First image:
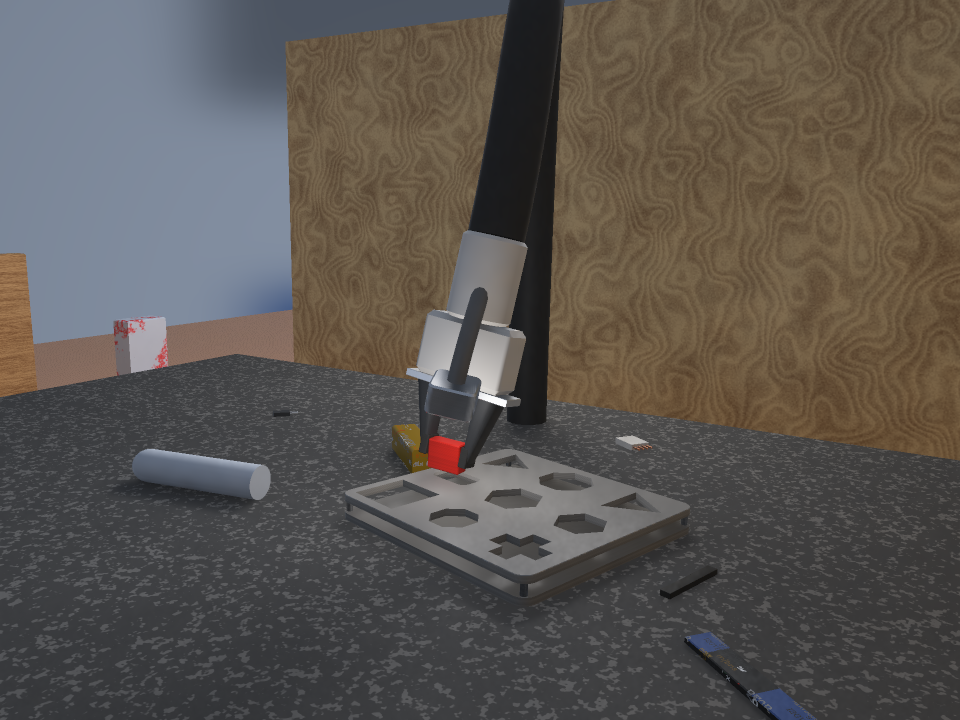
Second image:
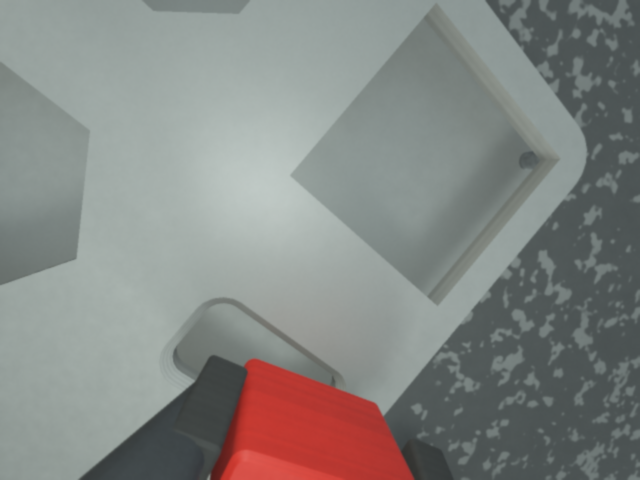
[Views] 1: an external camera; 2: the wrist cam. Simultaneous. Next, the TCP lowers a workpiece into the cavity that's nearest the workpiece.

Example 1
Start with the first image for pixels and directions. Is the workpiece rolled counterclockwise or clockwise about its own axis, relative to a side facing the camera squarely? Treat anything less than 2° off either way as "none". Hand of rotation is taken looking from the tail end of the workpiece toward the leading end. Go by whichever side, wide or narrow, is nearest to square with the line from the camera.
Clockwise
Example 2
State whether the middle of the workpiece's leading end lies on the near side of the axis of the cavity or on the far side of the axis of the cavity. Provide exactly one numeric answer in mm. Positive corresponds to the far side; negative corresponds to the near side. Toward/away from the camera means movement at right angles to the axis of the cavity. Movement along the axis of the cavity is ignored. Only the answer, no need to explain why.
+5.7
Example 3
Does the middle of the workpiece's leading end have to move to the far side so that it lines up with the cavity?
No
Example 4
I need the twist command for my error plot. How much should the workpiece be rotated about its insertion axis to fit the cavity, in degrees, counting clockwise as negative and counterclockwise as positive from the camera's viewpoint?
-15°
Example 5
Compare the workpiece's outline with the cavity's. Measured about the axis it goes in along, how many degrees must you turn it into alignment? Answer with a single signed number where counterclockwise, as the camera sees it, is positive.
-15 degrees
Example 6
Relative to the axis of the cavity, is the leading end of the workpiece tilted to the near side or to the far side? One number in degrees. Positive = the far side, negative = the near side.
+1
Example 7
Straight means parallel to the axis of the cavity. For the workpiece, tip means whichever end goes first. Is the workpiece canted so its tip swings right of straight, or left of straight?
Left
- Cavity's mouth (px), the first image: [456, 476]
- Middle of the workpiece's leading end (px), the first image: [446, 469]
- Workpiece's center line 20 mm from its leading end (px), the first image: [447, 446]
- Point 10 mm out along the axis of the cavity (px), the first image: [456, 465]
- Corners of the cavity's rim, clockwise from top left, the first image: [433, 473], [450, 469], [479, 480], [463, 484]
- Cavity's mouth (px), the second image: [259, 378]
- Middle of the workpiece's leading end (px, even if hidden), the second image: [304, 405]
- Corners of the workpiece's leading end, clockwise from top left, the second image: [251, 358], [375, 404], [352, 448], [228, 406]
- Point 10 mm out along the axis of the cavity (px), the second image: [260, 409]
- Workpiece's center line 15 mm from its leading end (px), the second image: [313, 465]
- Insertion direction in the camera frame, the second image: [-0.20, -0.15, 0.97]
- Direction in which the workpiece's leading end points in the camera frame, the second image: [-0.15, -0.13, 0.98]
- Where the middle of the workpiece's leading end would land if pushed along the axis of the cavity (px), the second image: [301, 391]
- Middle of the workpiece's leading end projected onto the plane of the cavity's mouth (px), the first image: [446, 474]
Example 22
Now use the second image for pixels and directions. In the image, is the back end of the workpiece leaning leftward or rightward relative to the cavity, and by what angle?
Leftward, 3°
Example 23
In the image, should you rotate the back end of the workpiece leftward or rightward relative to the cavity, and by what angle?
Rightward, 3°
